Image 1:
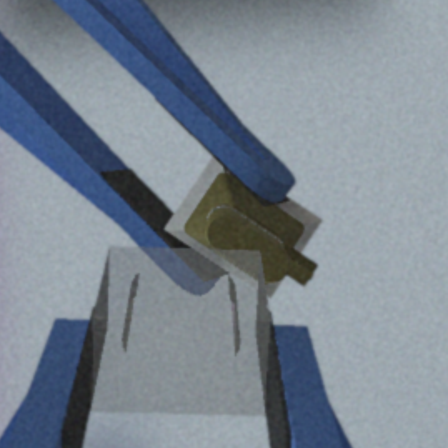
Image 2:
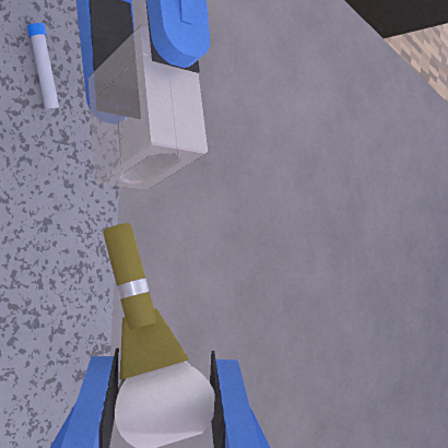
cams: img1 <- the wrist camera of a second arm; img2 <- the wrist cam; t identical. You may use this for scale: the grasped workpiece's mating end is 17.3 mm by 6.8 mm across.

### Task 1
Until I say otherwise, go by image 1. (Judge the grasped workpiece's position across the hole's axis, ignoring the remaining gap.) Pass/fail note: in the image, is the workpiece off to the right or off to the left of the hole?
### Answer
Off to the right
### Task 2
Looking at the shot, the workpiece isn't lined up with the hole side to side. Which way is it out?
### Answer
Right
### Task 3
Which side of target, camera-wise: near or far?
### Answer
Near.
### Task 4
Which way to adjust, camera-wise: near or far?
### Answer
Far.
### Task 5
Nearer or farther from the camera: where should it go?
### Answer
farther
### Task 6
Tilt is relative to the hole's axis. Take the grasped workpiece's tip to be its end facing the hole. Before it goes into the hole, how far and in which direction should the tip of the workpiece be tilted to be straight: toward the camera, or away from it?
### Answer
13° away from the camera
